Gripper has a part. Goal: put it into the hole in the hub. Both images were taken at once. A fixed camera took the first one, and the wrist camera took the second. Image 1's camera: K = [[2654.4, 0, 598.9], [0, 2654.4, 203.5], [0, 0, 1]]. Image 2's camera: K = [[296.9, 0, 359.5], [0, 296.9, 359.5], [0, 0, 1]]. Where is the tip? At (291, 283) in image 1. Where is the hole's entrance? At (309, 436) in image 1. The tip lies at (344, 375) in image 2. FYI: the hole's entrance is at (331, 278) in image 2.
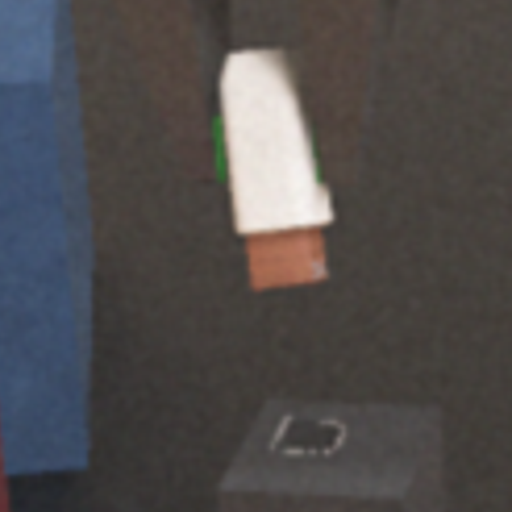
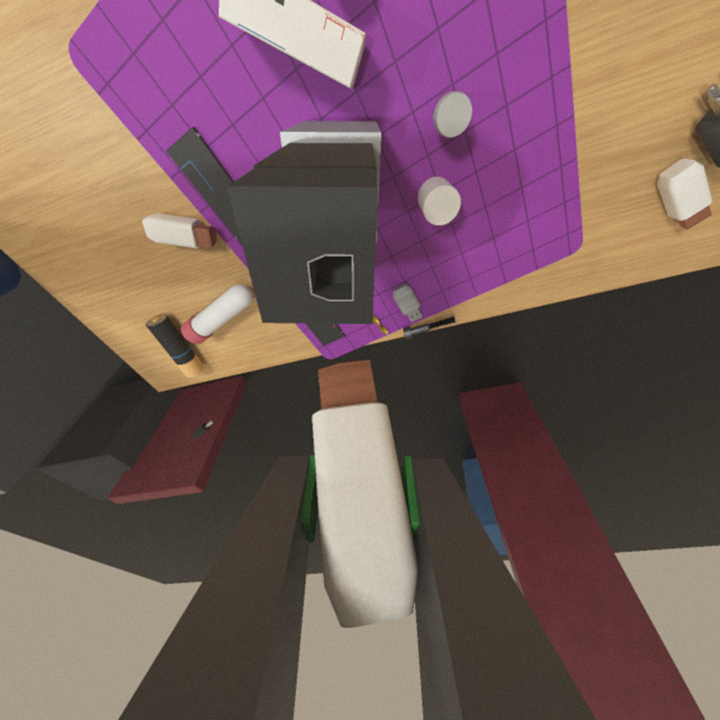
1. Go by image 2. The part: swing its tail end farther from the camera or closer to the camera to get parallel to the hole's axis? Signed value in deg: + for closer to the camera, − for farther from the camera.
19

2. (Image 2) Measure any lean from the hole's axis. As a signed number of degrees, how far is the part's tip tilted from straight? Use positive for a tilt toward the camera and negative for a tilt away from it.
+19°

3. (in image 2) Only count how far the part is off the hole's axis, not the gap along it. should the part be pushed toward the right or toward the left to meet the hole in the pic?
toward the left

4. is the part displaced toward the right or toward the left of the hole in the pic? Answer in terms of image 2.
toward the right

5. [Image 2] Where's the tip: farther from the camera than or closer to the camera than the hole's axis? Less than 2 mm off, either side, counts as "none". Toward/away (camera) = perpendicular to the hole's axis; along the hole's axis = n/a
farther

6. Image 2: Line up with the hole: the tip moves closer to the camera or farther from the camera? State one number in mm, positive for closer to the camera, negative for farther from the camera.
11.6
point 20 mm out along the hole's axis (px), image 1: (304, 350)
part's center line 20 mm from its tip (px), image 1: (280, 189)
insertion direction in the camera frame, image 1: [0.01, 0.93, 0.37]
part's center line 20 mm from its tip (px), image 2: (354, 452)
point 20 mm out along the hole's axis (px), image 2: (325, 314)
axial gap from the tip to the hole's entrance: 29.4 mm
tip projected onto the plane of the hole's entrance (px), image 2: (348, 313)
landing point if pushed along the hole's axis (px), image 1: (299, 409)

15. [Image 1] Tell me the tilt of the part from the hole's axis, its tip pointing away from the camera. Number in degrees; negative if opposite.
-22
